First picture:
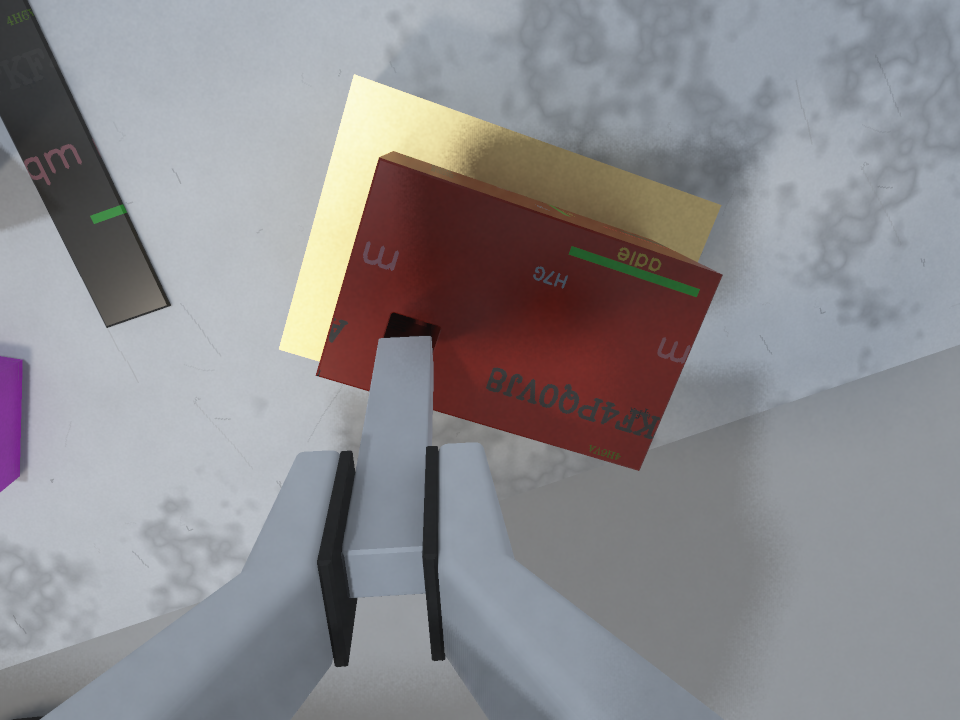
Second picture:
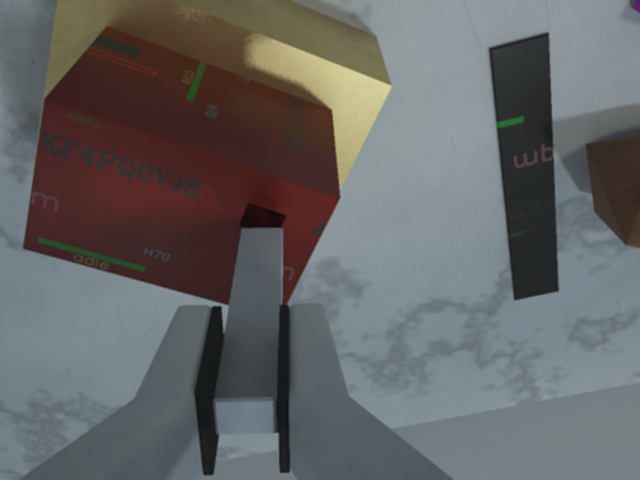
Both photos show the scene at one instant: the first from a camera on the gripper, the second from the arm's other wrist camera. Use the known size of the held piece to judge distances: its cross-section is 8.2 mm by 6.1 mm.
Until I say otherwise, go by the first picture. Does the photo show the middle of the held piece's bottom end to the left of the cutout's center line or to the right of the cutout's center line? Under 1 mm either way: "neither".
neither

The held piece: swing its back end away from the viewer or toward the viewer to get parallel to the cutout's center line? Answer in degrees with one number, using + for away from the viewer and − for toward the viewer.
-10

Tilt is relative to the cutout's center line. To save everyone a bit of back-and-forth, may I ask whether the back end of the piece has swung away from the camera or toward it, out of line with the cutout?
Away

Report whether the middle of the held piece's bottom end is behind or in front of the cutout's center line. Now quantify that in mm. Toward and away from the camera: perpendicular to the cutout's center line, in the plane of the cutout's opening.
1 mm behind

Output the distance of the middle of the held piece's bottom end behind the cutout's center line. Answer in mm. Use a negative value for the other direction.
1

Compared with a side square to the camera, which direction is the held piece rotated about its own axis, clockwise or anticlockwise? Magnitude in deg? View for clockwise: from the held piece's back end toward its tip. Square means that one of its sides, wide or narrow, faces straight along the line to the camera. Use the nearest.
9 degrees anticlockwise

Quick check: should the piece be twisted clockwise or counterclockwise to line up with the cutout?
clockwise

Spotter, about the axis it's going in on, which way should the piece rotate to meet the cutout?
Clockwise
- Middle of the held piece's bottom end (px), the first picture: (406,353)
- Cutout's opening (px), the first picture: (410,337)
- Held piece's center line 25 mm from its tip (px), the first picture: (398,438)
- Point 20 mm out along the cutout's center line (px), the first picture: (406,373)
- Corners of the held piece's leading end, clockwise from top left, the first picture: (378,337), (431,334), (433,369), (382,372)
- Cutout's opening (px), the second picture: (262,221)
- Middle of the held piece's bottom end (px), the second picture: (262,241)
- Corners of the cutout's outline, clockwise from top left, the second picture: (248,203), (286,215), (276,238), (238,226)
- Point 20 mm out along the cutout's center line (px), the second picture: (256,282)
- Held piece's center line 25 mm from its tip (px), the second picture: (256,309)
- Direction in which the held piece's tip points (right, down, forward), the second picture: [-0.04, -0.45, 0.89]
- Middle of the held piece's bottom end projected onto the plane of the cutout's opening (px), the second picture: (264,219)
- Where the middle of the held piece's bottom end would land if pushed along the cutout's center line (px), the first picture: (408,340)
